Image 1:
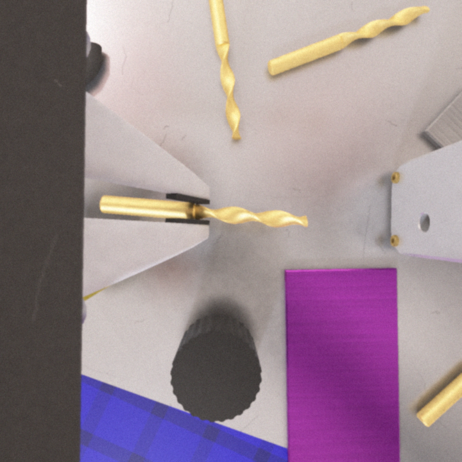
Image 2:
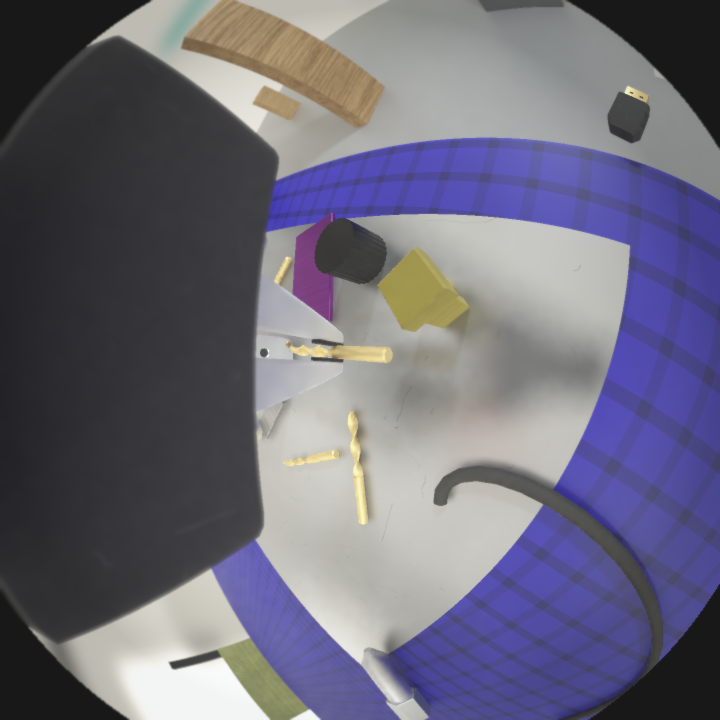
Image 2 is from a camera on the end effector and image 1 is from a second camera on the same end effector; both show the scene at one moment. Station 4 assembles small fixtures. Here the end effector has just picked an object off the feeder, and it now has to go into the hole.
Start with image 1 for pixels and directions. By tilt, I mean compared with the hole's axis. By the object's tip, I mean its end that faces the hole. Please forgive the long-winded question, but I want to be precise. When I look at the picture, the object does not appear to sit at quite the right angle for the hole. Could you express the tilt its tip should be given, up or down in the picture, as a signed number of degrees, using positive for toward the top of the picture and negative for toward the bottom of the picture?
+4°
